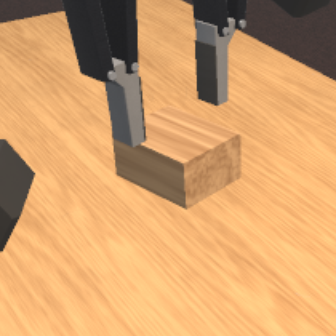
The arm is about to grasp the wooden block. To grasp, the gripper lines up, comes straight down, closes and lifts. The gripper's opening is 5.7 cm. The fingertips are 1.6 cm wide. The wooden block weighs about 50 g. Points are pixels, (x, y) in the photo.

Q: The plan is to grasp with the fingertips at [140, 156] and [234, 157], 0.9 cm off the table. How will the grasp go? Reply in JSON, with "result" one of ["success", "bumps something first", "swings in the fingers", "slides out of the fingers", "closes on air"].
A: {"result": "bumps something first"}
